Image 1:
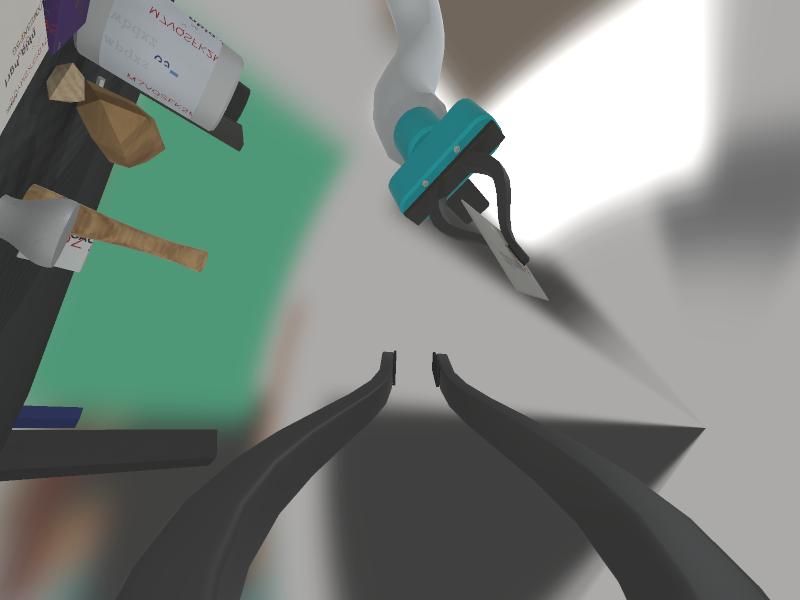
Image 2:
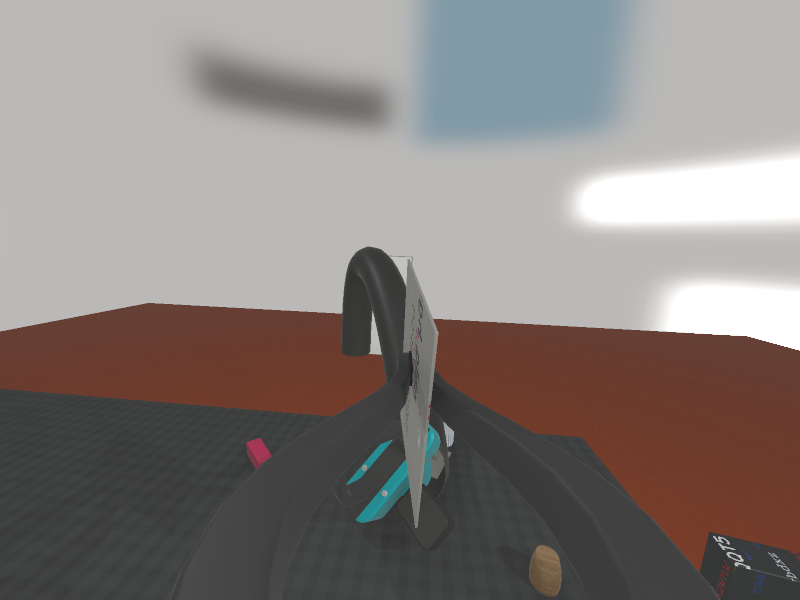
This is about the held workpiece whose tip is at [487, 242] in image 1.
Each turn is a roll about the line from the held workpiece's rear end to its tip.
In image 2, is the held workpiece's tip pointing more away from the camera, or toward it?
Away
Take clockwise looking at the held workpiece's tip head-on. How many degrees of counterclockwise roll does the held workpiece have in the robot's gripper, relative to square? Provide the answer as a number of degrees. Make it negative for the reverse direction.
-7
